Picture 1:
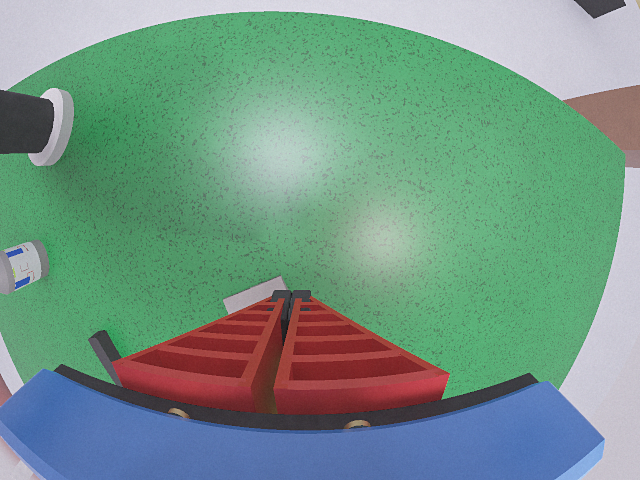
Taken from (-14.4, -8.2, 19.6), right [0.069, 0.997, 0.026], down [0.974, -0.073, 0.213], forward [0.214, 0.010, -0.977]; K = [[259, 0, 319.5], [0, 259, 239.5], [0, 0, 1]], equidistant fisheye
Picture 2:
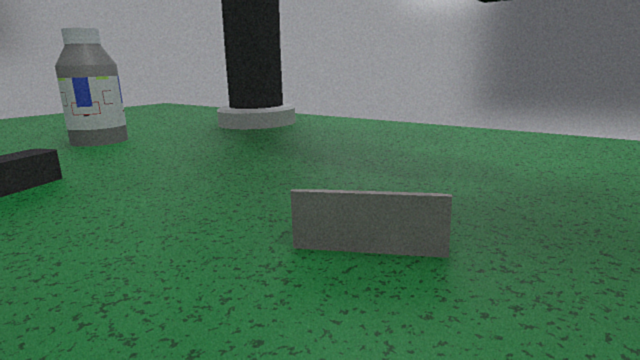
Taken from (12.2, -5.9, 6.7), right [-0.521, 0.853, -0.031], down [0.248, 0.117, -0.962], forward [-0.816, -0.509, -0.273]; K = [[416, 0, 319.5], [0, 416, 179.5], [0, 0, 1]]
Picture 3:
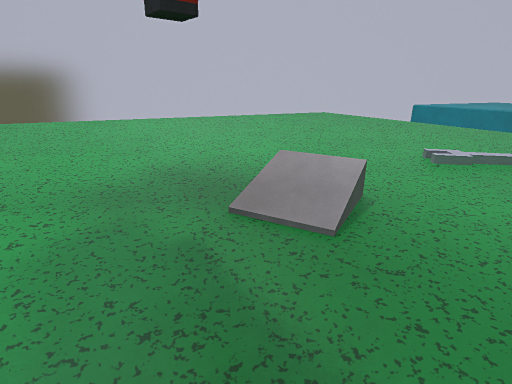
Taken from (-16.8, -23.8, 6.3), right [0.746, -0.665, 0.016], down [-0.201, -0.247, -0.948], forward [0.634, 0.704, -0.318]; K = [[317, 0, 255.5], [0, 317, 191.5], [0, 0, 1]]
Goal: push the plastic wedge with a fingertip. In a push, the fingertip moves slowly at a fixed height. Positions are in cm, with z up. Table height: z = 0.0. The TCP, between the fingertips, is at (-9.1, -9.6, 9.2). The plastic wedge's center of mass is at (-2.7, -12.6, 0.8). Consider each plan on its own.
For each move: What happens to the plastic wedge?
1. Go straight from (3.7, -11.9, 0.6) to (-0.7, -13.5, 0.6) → It slides, and turns clockwise by about 25° (seen from above).
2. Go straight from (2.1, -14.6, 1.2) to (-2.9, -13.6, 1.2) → It slides, and turns clockwise by about 30° (seen from above).
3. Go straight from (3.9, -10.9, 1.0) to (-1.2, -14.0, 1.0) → It slides, and turns clockwise by about 30° (seen from above).
